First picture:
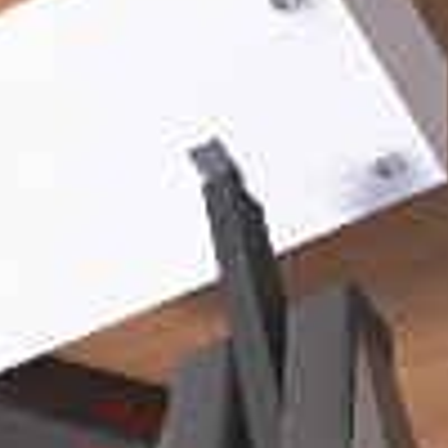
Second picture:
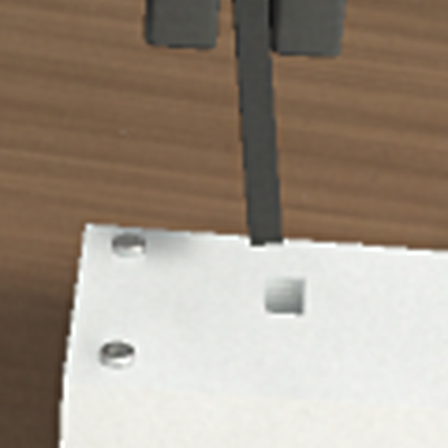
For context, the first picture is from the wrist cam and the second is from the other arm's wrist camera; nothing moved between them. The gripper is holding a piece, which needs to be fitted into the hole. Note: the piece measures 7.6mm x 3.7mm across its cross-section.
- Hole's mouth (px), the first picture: (219, 171)
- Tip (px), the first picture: (232, 195)
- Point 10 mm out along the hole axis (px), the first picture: (208, 216)
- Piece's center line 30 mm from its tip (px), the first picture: (276, 394)
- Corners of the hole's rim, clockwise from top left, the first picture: (184, 151), (218, 136), (254, 190), (221, 205)
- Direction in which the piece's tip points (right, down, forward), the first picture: [-0.17, -0.62, 0.77]
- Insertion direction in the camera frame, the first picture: [0.11, -0.48, 0.87]
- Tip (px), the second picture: (265, 238)
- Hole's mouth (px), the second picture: (284, 294)
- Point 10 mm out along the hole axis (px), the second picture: (292, 221)
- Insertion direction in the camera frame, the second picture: [-0.13, 0.85, 0.50]
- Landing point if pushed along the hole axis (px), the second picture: (259, 292)
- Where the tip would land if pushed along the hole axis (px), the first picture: (240, 162)
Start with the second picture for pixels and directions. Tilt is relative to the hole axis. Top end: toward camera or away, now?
away
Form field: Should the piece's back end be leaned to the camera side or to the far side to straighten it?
The back end should be leaned 16° to the camera side.
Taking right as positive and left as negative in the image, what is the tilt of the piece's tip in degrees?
9°
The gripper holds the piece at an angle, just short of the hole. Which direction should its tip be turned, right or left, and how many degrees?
Left, 9 degrees
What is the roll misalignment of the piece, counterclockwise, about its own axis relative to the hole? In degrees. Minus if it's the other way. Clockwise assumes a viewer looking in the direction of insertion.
3
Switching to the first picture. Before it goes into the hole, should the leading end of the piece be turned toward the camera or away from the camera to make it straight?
away
